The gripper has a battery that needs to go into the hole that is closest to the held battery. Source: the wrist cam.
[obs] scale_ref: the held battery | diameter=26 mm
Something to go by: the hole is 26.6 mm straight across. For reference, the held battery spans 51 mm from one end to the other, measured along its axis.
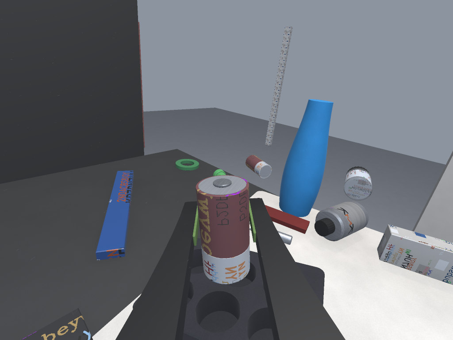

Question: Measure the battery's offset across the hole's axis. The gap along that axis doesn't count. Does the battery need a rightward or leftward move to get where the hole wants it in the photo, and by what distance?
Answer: Leftward, 7 mm

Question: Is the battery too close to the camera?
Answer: No.

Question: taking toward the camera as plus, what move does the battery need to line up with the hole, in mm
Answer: +4 mm

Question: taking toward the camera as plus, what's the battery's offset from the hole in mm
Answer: -4 mm
